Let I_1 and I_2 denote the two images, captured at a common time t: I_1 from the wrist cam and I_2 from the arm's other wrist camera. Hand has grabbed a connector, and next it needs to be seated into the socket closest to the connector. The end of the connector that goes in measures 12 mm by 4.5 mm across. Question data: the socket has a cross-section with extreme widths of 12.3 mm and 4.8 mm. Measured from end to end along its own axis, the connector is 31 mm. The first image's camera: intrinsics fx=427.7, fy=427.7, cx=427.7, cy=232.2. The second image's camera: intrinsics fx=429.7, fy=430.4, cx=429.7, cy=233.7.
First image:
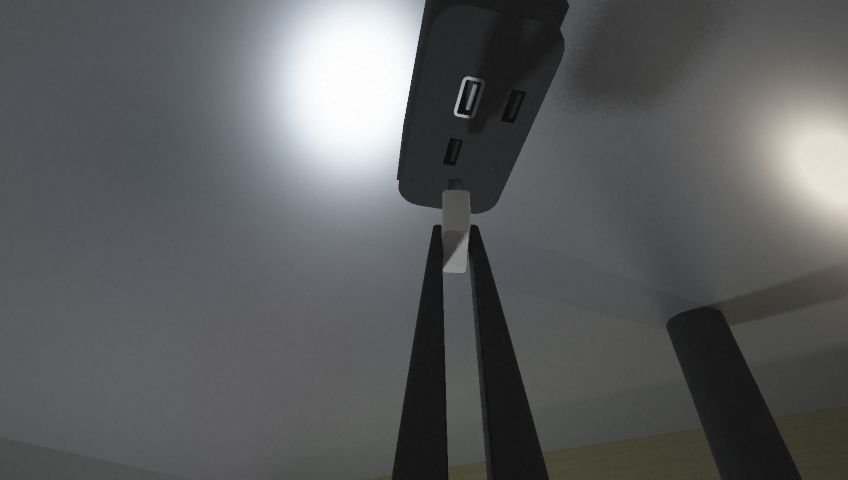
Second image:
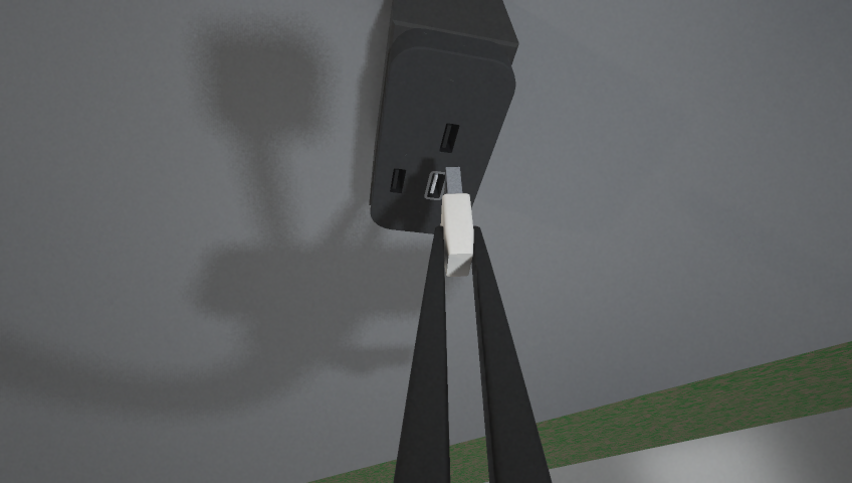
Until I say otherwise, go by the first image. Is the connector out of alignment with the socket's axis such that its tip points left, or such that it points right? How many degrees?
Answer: 0 degrees
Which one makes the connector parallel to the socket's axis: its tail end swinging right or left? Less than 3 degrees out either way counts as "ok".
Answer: ok
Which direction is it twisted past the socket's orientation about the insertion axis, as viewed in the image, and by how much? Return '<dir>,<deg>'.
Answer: counterclockwise,11
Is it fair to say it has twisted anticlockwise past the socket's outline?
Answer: Yes
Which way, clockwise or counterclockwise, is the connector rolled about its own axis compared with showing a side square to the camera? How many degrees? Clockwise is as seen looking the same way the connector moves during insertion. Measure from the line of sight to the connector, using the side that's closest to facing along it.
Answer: Clockwise, 3 degrees
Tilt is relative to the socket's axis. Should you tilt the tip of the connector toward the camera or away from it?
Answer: toward
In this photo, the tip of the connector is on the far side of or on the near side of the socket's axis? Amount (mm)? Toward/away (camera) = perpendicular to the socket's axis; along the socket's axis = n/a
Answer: 0 mm
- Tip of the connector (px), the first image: (454, 194)
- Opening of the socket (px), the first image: (452, 152)
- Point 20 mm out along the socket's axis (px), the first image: (453, 189)
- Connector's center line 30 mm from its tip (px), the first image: (455, 249)
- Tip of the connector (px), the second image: (451, 178)
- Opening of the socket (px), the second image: (449, 138)
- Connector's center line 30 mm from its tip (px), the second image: (458, 262)
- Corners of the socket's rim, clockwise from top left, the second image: (446, 122), (459, 124), (451, 153), (439, 151)
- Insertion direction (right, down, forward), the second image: [-0.03, -0.74, 0.67]
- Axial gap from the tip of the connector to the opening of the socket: 22 mm
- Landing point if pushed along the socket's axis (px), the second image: (447, 137)
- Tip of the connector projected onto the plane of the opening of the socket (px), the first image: (454, 153)
